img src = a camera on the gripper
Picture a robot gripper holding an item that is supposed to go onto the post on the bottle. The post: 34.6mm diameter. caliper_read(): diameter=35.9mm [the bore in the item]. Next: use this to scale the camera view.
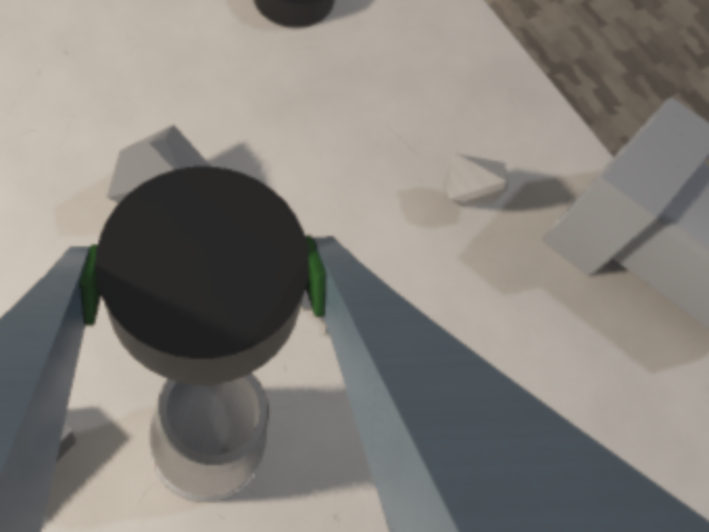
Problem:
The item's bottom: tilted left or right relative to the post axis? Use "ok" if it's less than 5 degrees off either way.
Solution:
ok
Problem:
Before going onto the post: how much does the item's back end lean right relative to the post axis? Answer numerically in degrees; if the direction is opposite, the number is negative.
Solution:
-3
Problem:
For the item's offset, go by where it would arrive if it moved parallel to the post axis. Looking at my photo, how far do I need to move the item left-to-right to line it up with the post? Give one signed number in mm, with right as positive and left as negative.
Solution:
+6.3 mm
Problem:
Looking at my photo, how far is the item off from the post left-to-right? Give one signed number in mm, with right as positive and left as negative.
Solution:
-6.3 mm
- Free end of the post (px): [213, 408]
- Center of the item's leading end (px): [203, 292]
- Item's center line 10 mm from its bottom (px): [202, 270]
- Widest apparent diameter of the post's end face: 108 px
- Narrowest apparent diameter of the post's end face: 104 px
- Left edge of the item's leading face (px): [107, 280]
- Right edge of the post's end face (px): [266, 416]
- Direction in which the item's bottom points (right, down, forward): [0.01, 0.36, 0.93]
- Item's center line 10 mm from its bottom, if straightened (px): [205, 270]
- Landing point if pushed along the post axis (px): [191, 410]
